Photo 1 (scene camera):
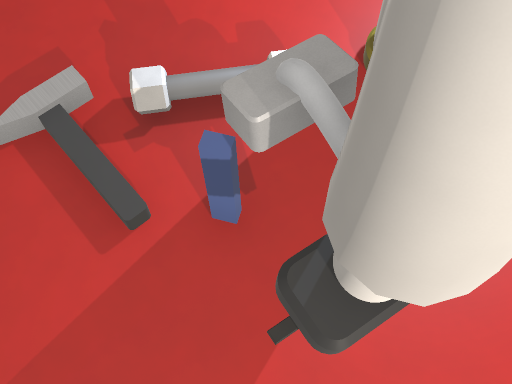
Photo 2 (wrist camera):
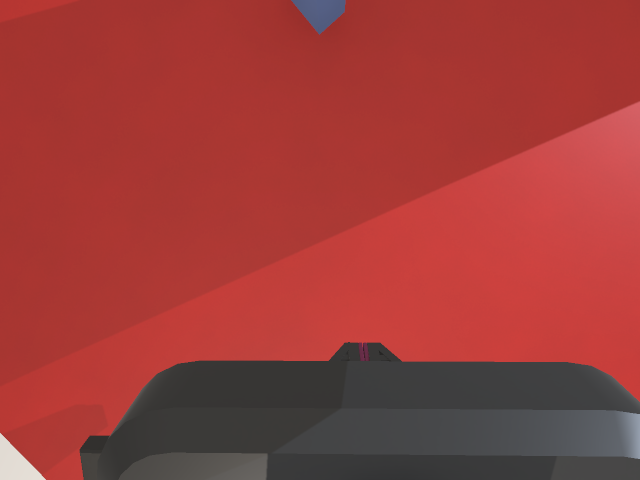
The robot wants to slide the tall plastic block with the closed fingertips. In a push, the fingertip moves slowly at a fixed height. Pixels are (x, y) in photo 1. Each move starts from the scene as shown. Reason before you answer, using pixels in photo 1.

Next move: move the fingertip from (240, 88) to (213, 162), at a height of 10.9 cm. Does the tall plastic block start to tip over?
Center of mass: (222, 181)
The push is 10.9 cm up, and the edge of the base is 0.7 cm past the center of mass.
Tipping takes table friction over about 0.1, and most tables have more.
Answer: Yes.

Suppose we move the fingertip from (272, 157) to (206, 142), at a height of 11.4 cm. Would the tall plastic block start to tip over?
Center of mass: (222, 181)
The push is 11.4 cm up, and the edge of the base is 1.2 cm past the center of mass.
Tipping takes table friction over about 0.1, and most tables have more.
Answer: Yes
